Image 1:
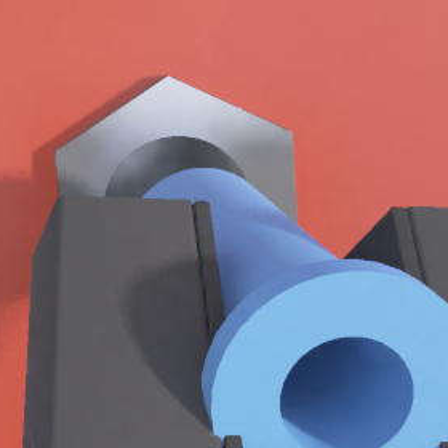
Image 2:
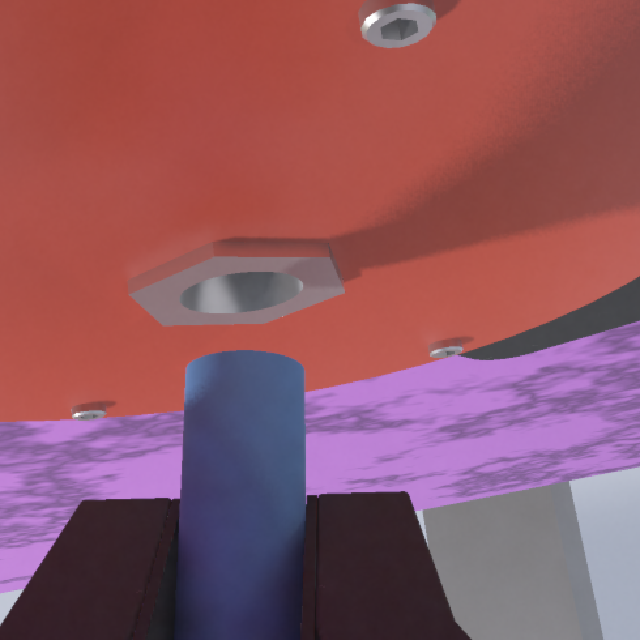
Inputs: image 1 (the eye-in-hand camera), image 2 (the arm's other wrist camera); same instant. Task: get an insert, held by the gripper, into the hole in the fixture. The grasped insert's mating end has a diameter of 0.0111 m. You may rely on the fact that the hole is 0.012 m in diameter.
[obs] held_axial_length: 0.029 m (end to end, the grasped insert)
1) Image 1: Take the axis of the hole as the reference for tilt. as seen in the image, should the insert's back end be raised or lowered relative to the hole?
it should be raised.

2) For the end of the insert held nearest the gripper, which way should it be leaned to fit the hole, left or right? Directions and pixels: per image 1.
left

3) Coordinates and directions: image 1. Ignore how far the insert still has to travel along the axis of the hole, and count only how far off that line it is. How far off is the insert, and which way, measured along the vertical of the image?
0.8 mm toward the bottom
